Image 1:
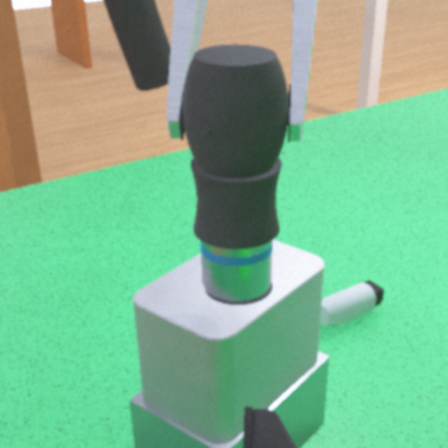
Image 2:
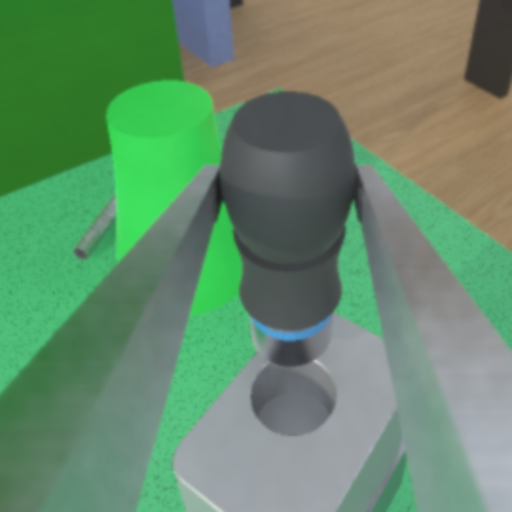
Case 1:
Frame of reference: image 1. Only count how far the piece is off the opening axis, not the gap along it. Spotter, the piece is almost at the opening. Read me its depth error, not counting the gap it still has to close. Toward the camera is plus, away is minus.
+15 mm

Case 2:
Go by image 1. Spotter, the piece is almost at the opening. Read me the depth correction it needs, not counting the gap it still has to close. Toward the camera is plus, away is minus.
-15 mm

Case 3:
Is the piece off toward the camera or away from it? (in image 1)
toward
